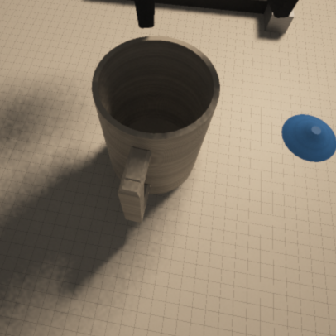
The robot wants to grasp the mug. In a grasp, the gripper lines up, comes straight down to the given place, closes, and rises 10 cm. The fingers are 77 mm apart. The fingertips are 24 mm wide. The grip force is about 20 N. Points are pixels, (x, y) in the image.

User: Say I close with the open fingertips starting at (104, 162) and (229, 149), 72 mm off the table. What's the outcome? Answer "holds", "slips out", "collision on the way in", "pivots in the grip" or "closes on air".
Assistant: holds
